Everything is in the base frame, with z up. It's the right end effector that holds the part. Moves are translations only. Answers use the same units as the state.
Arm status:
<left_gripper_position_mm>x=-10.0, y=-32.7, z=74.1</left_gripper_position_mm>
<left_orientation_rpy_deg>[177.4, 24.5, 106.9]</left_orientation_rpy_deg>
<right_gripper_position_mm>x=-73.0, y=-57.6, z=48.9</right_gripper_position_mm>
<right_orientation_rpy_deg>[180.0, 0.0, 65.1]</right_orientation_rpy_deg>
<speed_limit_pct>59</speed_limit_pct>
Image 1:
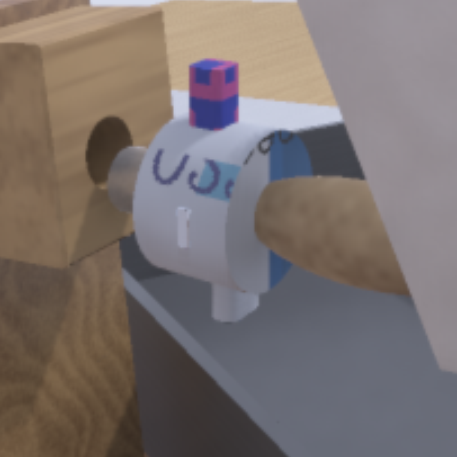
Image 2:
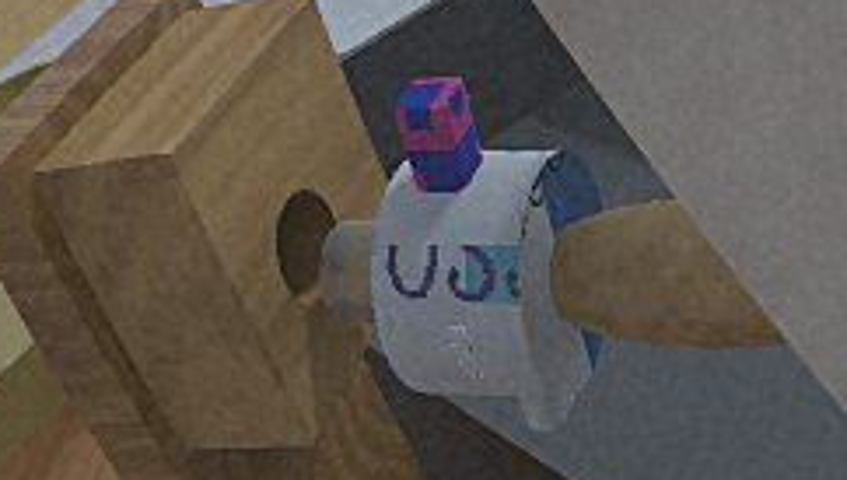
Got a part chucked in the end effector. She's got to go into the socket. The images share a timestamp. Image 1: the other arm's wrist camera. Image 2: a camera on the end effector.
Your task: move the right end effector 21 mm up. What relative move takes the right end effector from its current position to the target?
x=0.0, y=0.0, z=21.0
